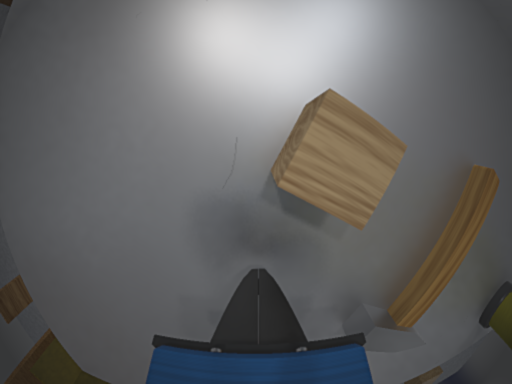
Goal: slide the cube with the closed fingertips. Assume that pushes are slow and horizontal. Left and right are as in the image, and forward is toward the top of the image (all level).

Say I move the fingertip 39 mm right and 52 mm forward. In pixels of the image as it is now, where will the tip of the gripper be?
(333, 184)

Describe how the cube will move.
It slides, and turns counterclockwise by about 20° (seen from above).

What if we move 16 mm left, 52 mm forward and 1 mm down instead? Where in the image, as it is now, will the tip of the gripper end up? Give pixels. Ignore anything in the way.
(227, 184)

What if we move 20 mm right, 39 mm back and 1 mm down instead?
(287, 314)

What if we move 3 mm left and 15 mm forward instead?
(253, 248)
